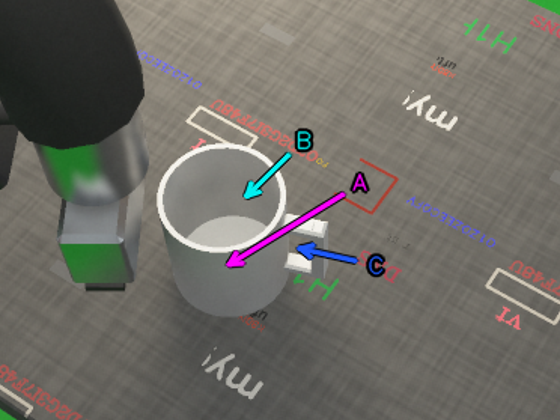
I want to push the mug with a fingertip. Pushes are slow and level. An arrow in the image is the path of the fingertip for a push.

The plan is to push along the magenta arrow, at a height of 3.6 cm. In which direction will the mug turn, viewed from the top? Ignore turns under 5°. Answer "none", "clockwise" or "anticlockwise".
clockwise
